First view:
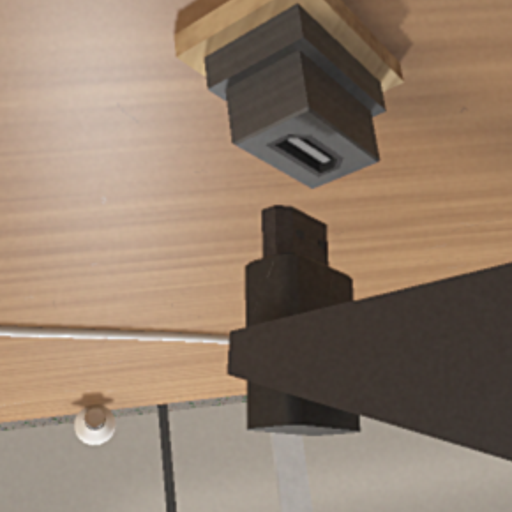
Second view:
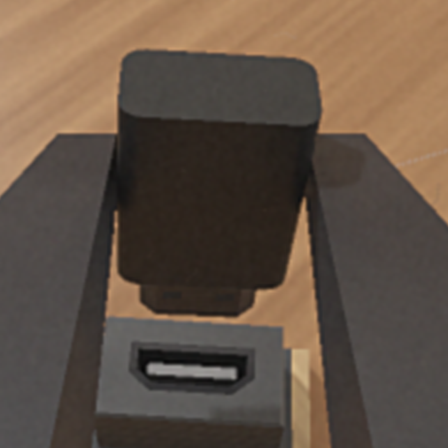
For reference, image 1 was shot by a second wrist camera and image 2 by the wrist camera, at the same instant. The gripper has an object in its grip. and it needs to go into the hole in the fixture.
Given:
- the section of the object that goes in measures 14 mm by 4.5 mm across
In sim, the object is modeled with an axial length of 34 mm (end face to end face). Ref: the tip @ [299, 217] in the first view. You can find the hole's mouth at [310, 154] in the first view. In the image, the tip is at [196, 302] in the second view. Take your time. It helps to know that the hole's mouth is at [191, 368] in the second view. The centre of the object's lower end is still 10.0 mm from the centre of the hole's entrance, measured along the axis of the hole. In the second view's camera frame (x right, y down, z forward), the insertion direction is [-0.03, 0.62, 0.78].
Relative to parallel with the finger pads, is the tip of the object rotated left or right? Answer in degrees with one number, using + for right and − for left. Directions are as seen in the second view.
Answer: -4
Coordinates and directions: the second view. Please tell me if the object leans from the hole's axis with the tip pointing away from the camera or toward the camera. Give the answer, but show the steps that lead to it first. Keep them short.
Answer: Tip at [196, 302]
30 mm back along its center line: [216, 120]
If it were straight, that would be at [201, 140]
The difference has a component of 22.2 px away from the camera
At about 7.73 px/mm, that's 22.2 / 7.73 = 2.9 mm
Its tail end leans asin(2.9 / 30) = 6° that way, so its tip points toward the camera
=> toward
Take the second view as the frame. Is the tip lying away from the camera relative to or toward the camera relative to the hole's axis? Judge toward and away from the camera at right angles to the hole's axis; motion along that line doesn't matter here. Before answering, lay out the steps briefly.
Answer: The second view: tip at [196, 302], hole at [191, 368]
The first view: tip at [299, 217], hole at [310, 154]
Let g be the gap along the axis, d the offset away from the second view's camera, and s the offset to the right in the second view
s ≈ 0.3 mm
In the second view it looks 7.9 mm out along the axis: 0.45 g + 0.89 d = 7.9
In the first view it looks 9.6 mm out along the axis: 0.88 g + 0.23 d - 0.41 s = 9.6
Solving: g = 10.1 mm, d = 3.8 mm
=> away
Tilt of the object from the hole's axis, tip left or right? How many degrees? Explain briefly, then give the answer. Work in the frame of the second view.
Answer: Tip at [196, 302]
30 mm back along its center line: [216, 120]
If it were straight, that would be at [201, 140]
The difference has a component of 14.5 px right
At about 10.33 px/mm, that's 14.5 / 10.33 = 1.4 mm
Its tail end leans asin(1.4 / 30) = 3° that way, so its tip points left
=> left, 3°
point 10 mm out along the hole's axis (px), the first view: [319, 210]
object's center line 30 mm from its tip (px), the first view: [305, 401]
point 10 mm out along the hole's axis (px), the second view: [192, 329]
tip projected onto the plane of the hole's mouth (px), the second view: [195, 342]
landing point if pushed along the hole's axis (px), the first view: [290, 162]
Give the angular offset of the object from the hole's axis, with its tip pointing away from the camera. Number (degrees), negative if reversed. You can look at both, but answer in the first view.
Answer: -1
